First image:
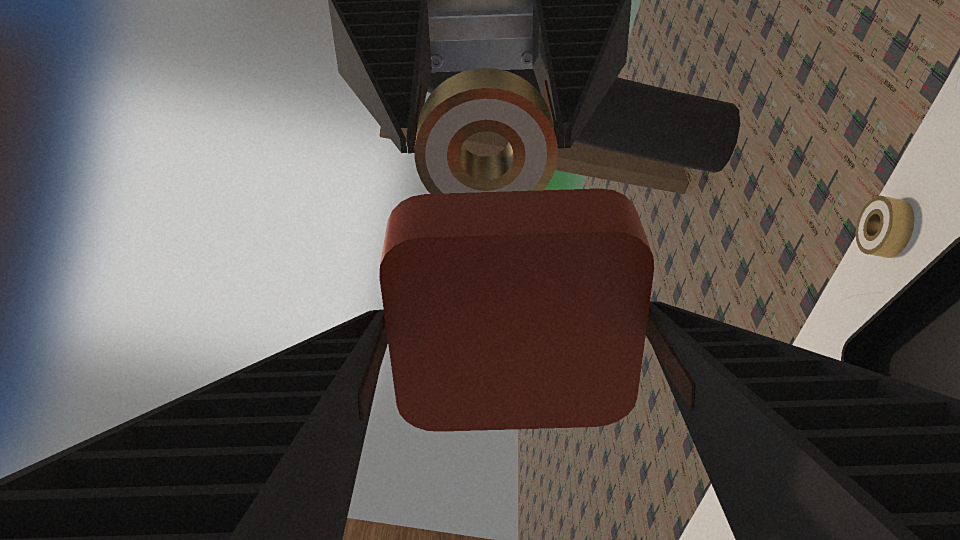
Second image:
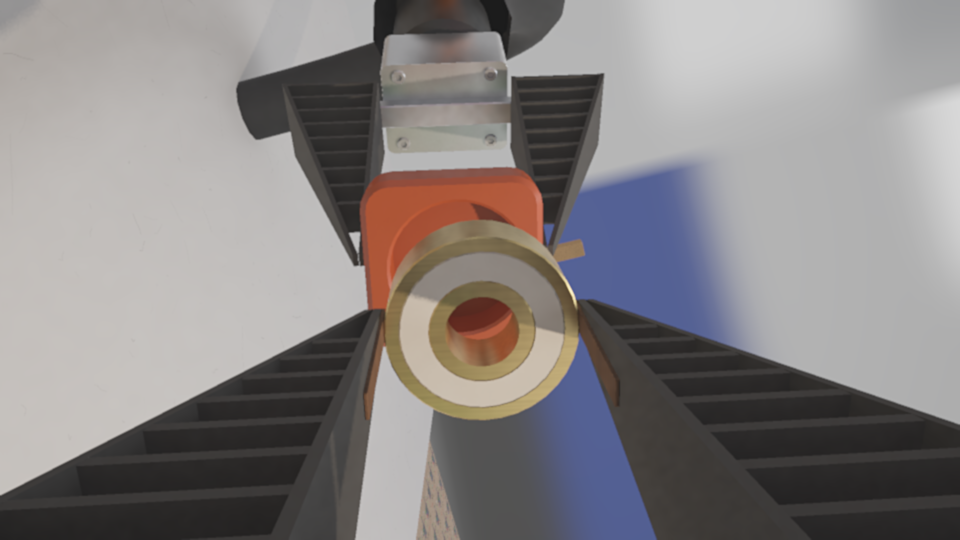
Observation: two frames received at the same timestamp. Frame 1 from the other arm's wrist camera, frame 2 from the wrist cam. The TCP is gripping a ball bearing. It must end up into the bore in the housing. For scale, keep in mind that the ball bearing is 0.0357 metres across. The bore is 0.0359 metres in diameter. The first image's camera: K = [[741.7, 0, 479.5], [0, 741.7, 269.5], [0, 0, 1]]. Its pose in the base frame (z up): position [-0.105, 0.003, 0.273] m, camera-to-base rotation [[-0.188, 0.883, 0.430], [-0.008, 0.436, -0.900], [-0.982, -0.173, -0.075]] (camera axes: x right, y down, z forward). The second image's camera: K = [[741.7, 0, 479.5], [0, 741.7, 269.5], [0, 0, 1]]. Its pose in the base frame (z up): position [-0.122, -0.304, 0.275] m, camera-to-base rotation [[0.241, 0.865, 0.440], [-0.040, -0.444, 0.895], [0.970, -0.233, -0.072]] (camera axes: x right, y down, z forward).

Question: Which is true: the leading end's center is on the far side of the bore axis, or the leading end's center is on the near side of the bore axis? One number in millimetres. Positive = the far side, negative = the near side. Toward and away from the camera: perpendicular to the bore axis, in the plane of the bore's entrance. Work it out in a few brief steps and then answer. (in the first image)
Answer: The first image: leading end at (486, 156), bore at (506, 292)
The second image: leading end at (478, 307), bore at (458, 269)
Let g be the gap along the axis, d the offset away from the first image's camera, and s the offset to the right in the first image
s ≈ -2.9 mm
In the first image it looks 34.0 mm out along the axis: 0.61 g - 0.8 d - 0.01 s = 34.0
In the second image it looks 7.8 mm out along the axis: 0.29 g + 0.96 d - 0.06 s = 7.8
Solving: g = 47.3 mm, d = -6.4 mm
Answer: -6.4

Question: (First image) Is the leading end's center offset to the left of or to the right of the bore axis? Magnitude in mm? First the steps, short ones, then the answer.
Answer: Leading end at (486, 156), bore at (506, 292)
Gap along the axis ≈ 47.7 mm
Pushed straight in, it lands at (490, 267)
Its miss has a component of 14.7 px left
Scale that way ≈ 5.03 px/mm
Offset = 14.7 / 5.03 = 2.9 mm
Answer: 2.9 mm left
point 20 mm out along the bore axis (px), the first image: (503, 237)
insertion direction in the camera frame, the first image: [0.01, 0.58, -0.81]
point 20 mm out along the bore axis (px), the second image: (460, 293)
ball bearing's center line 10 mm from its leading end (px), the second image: (481, 325)
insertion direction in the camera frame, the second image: [-0.05, -0.29, 0.96]
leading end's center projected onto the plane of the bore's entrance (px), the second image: (469, 246)
